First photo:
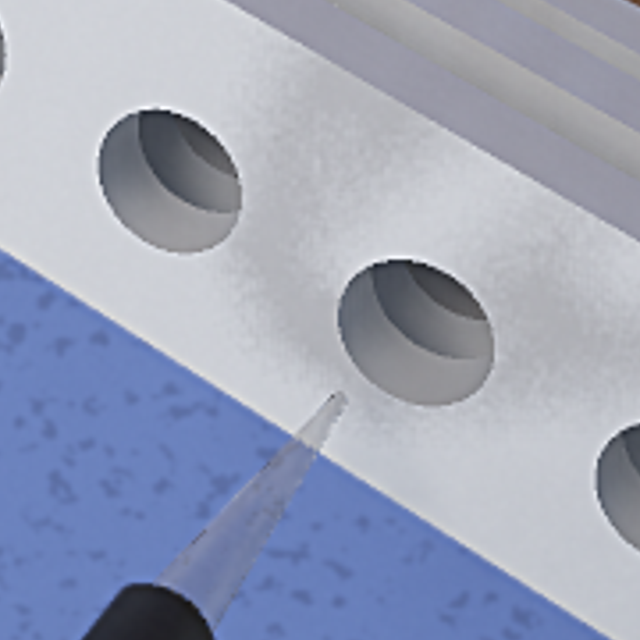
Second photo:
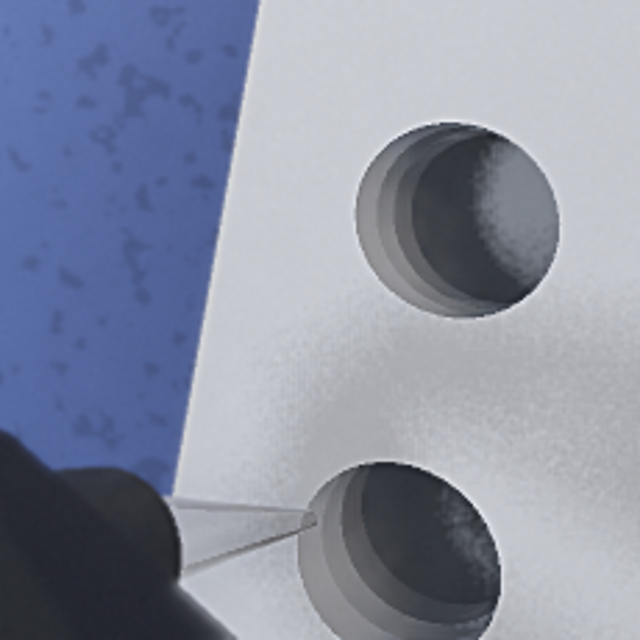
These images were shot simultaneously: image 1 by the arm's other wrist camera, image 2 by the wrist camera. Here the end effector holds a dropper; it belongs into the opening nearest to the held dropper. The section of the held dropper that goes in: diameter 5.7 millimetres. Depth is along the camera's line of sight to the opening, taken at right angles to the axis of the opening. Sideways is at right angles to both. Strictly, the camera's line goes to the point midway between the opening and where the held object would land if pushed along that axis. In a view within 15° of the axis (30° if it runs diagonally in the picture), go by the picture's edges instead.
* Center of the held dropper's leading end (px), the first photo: (341, 397)
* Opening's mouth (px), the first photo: (415, 333)
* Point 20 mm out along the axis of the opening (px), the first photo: (321, 465)
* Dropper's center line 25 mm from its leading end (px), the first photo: (182, 608)
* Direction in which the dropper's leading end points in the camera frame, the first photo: [0.55, -0.45, 0.71]
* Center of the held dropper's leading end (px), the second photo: (309, 518)
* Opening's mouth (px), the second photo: (396, 563)
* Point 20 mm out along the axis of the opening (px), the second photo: (333, 620)
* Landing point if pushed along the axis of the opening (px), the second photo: (327, 506)
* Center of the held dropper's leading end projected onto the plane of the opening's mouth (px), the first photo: (366, 362)
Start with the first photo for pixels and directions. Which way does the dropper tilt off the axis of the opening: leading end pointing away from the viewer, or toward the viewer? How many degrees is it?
Toward, 10.4 degrees
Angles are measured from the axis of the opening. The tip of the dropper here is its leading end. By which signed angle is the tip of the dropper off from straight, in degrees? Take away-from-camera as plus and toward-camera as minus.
-10.4°
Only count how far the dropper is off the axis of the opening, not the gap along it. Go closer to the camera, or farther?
Closer.
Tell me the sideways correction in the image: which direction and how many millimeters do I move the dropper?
Right, 2 mm
